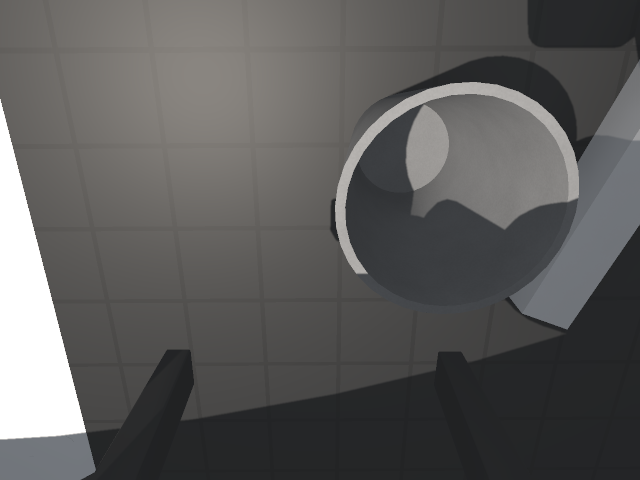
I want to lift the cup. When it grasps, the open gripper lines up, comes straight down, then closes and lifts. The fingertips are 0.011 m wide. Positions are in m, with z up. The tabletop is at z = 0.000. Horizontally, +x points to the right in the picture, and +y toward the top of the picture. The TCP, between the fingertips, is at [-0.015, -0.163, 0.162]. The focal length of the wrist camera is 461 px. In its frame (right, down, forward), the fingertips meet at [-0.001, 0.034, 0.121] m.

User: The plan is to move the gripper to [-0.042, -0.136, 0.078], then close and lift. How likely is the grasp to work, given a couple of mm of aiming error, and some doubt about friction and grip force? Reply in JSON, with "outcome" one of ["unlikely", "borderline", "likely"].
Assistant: {"outcome": "unlikely"}
